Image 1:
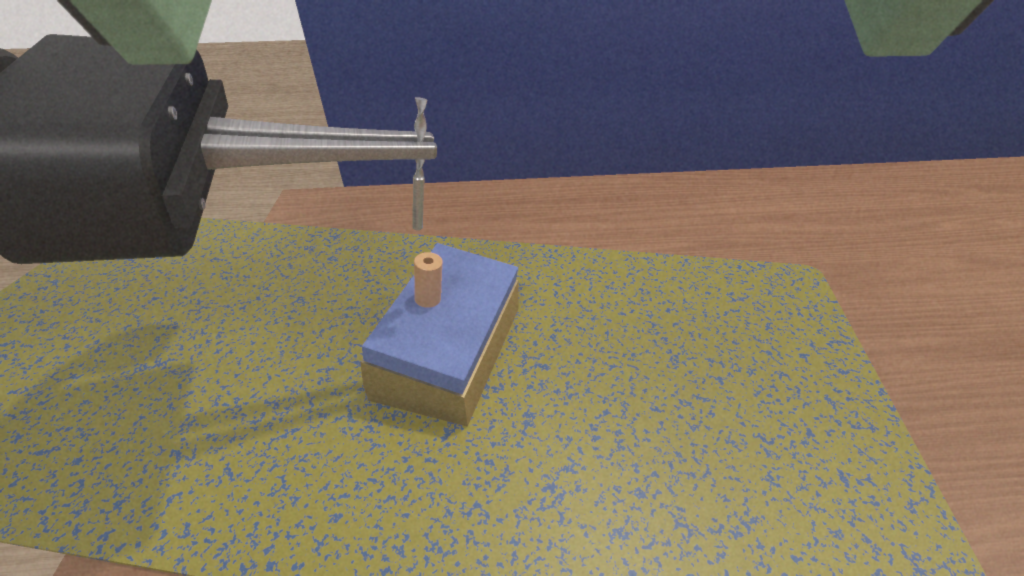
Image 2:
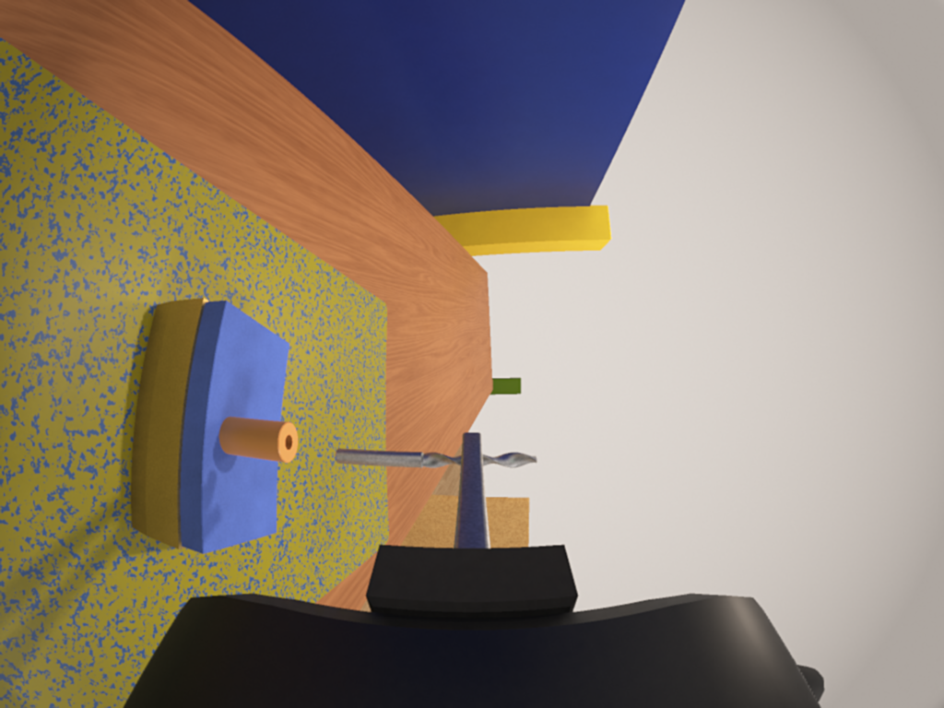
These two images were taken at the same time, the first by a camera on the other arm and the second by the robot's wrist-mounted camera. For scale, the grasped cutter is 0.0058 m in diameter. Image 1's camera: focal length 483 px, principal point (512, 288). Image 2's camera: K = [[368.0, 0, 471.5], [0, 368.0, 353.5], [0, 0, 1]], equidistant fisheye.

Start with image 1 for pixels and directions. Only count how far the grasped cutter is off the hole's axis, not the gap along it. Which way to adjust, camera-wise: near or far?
Far.
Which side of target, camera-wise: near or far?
Near.
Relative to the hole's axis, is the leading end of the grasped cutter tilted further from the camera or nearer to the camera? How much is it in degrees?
0°
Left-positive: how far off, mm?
6.4 mm
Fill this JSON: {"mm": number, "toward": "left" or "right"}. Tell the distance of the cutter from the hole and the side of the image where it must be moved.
{"mm": 6.4, "toward": "right"}
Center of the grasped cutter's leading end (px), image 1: (417, 228)
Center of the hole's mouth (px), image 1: (428, 260)
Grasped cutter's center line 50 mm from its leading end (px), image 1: (419, 146)
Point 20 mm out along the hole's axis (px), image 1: (428, 234)
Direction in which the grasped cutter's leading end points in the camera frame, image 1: [-0.15, 0.73, 0.66]
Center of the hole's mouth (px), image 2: (288, 442)
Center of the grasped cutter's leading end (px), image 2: (337, 455)
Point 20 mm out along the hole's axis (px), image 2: (332, 446)
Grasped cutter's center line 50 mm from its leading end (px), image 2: (470, 460)
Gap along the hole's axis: 24.7 mm
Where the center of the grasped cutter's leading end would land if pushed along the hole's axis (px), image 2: (281, 450)
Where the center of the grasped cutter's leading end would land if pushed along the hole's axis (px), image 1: (417, 261)
